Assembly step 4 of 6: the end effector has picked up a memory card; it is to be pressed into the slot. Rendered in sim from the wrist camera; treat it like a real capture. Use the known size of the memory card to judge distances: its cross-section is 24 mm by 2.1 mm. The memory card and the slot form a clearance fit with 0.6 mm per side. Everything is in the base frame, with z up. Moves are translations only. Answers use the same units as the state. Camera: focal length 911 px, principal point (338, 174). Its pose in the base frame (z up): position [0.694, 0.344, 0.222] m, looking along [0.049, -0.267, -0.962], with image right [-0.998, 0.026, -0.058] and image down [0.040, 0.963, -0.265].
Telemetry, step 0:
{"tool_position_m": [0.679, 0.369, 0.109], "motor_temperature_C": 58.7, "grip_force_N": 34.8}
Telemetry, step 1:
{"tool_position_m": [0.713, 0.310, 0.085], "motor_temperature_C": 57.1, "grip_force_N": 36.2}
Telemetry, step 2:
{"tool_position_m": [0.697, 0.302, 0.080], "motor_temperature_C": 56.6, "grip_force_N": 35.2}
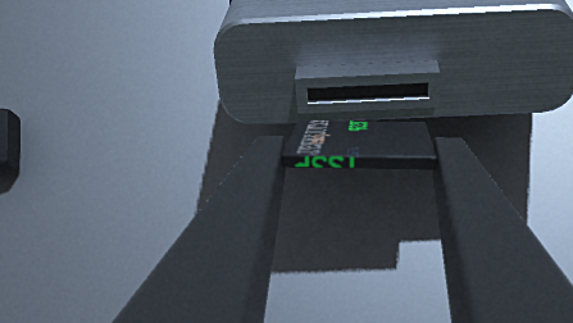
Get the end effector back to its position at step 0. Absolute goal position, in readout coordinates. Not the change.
[0.679, 0.369, 0.109]
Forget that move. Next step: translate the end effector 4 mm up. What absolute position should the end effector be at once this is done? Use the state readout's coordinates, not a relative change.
[0.697, 0.302, 0.084]
